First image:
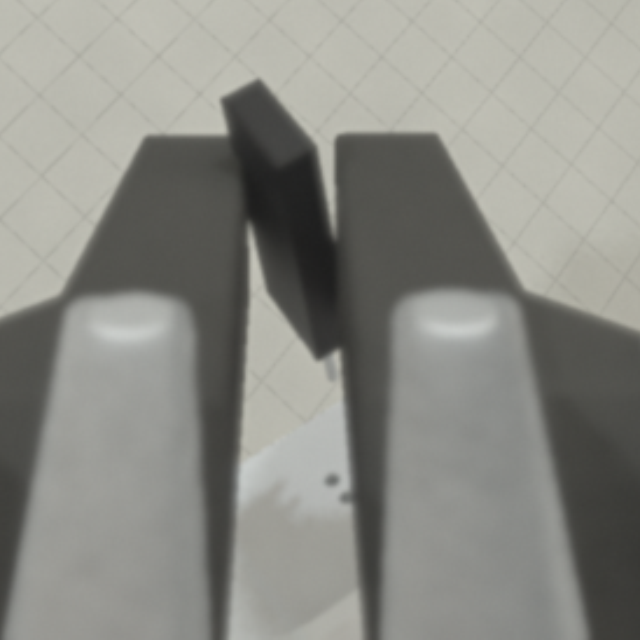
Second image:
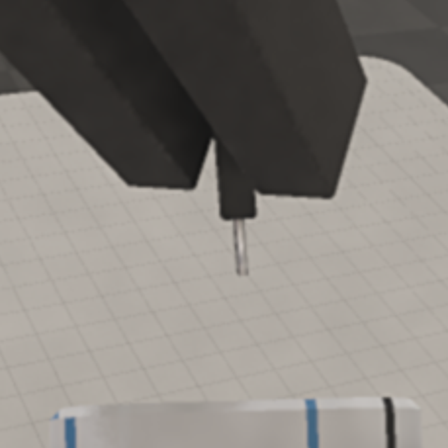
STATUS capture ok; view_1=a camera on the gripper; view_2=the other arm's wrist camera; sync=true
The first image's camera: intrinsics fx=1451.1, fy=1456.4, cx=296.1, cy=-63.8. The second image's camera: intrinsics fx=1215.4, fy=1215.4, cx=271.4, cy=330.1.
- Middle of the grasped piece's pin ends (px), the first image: x=317, y=356
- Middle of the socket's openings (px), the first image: x=346, y=496
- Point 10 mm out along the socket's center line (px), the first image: x=326, y=418
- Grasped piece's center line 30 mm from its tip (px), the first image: x=269, y=133
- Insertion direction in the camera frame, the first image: [0.19, 0.86, 0.47]
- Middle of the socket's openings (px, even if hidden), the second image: x=231, y=406
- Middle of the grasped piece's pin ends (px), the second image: x=242, y=274
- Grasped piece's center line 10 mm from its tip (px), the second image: x=235, y=179
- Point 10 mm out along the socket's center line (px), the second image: x=228, y=309
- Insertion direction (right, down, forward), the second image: [0.03, 0.99, -0.12]
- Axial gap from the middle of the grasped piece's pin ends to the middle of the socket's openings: 14.1 mm
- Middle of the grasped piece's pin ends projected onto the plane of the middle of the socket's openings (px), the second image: x=246, y=407
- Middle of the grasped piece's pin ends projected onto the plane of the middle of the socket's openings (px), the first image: x=344, y=465
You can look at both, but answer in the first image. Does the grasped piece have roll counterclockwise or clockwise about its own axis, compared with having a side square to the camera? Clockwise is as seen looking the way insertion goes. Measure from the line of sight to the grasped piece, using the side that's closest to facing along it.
Counterclockwise
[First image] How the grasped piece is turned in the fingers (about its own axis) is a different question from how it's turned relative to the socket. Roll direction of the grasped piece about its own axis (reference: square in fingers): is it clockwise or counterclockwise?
Counterclockwise
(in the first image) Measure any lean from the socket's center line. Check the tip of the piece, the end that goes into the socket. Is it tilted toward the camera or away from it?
Away from it
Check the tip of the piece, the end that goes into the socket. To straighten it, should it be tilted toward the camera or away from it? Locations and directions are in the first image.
Toward the camera
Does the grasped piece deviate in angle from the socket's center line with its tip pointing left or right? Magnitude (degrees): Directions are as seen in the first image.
Left, 1 degree
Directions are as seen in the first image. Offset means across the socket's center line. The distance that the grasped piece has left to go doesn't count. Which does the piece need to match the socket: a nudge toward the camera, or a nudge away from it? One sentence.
It needs a nudge toward the camera.
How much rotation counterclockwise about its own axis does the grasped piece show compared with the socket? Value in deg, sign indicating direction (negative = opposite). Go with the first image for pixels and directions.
-3
